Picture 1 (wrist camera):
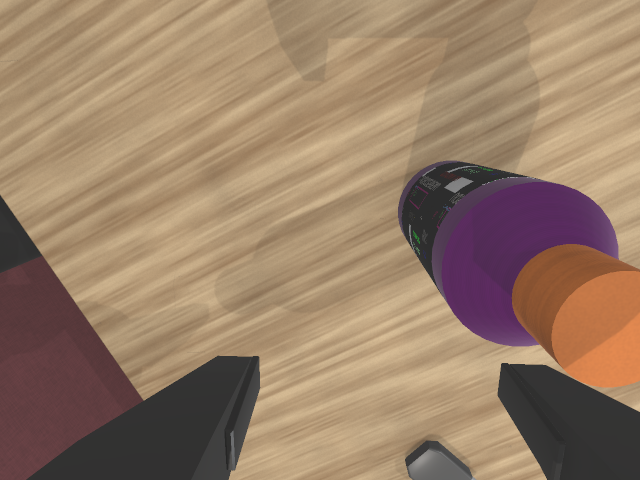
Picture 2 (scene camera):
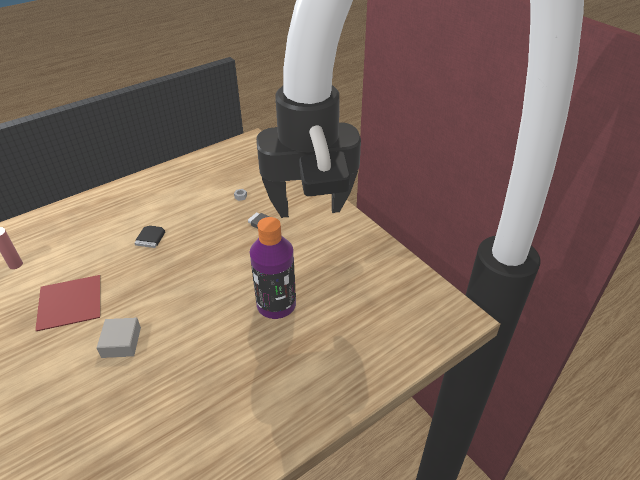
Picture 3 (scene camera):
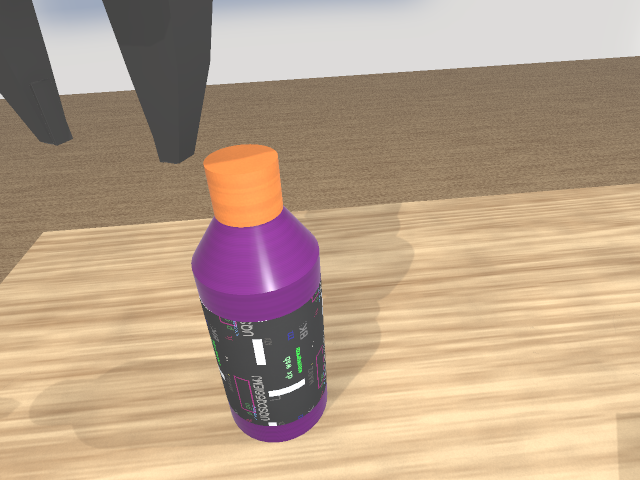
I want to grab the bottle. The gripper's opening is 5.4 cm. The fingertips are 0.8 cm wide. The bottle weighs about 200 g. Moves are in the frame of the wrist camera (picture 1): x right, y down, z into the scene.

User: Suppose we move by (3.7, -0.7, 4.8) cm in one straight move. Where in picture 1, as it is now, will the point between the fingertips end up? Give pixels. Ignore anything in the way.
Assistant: (467, 308)

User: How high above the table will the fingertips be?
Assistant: 9.8 cm

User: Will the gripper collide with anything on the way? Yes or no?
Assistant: Yes

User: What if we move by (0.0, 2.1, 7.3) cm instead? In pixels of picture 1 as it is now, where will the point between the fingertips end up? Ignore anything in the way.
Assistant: (352, 369)

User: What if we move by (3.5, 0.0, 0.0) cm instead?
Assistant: (533, 375)

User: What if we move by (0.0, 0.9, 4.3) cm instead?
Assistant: (360, 360)

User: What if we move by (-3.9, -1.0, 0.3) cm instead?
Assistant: (211, 327)

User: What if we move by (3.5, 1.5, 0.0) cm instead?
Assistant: (531, 441)

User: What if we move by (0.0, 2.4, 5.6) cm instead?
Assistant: (356, 393)

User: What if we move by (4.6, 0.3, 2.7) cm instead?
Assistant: (522, 357)

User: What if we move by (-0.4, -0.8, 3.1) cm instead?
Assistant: (350, 313)
